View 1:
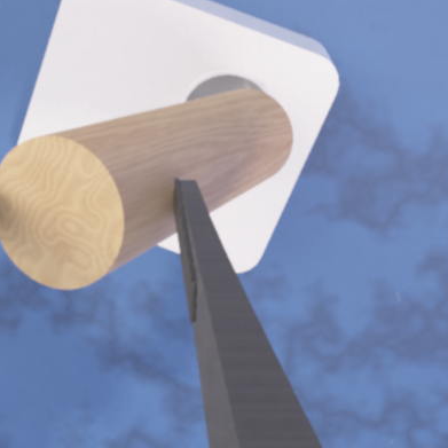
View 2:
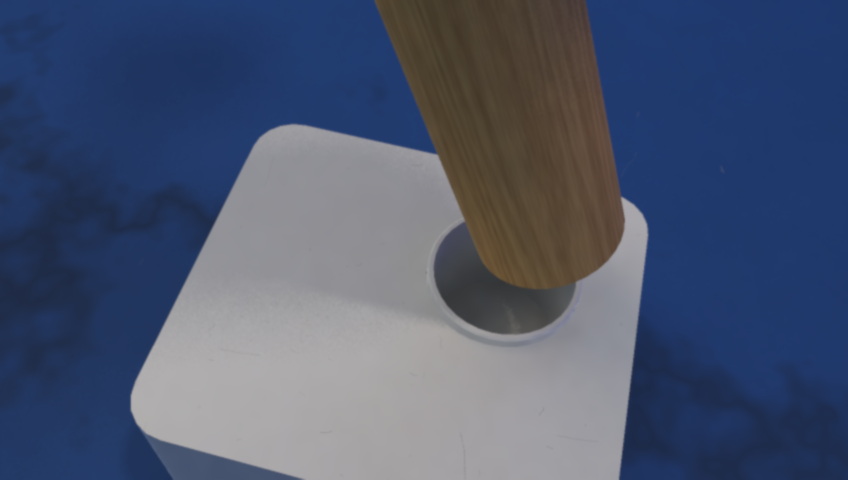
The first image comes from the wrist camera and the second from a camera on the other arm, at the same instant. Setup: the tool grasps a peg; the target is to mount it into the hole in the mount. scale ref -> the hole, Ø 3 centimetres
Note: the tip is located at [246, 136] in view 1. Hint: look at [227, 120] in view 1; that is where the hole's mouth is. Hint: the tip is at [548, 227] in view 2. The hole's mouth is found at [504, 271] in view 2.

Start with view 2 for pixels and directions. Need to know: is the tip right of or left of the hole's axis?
right
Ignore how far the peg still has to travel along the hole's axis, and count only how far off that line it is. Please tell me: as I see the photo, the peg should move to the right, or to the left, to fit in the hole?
To the left
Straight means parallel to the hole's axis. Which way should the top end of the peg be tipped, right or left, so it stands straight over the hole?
It should be tipped right.
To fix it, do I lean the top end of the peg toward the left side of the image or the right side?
Right side
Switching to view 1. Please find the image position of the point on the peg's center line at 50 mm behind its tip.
[179, 163]
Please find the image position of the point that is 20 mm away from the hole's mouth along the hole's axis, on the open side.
[225, 137]
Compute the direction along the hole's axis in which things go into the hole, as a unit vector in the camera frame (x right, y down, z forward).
[0.16, -0.32, 0.93]
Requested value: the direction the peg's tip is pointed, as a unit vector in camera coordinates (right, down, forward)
[0.47, -0.18, 0.87]
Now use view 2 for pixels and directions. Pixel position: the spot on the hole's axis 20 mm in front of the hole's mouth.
[518, 214]
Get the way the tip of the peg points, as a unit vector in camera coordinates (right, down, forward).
[0.30, 0.61, 0.73]
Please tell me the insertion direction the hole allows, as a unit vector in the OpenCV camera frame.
[-0.04, 0.57, 0.82]
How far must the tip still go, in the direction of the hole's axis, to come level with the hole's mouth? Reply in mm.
16 mm
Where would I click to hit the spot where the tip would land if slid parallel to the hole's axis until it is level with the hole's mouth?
[535, 271]
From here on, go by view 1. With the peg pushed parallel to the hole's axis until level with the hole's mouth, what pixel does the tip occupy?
[247, 122]
